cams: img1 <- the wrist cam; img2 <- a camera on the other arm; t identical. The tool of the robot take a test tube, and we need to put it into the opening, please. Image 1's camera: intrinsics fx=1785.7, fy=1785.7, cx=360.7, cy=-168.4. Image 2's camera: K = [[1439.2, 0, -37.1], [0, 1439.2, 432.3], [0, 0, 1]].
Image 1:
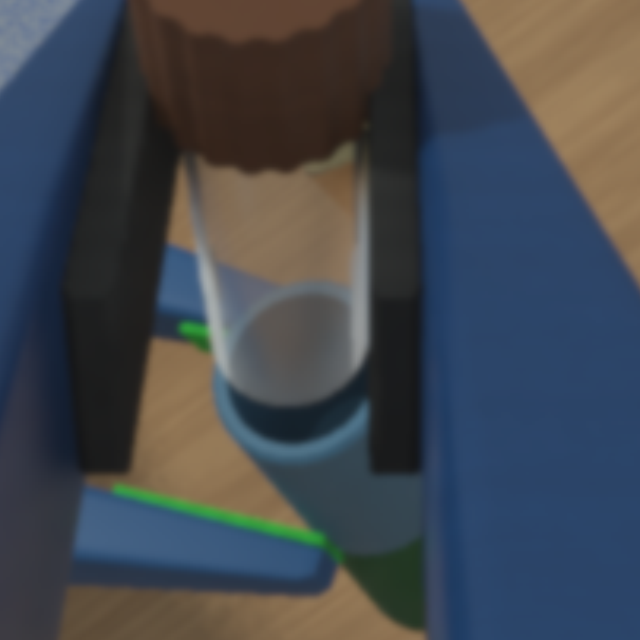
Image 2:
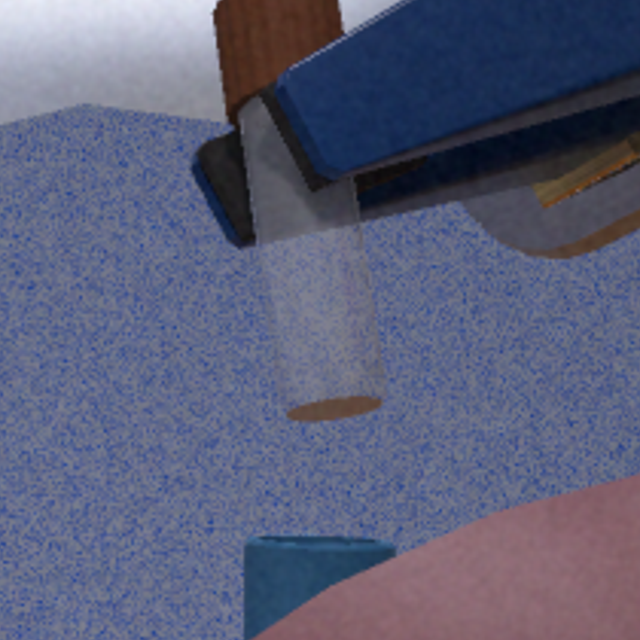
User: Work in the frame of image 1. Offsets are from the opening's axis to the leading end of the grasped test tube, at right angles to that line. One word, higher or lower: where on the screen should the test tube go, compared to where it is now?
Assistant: higher
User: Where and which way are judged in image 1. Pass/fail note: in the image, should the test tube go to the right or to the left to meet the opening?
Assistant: To the left
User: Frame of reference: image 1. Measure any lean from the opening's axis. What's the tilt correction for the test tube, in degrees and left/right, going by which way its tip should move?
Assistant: 15° right
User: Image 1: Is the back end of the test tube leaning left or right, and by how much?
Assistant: Right, 15°
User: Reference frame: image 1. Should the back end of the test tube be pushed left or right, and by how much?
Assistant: Left, 15°
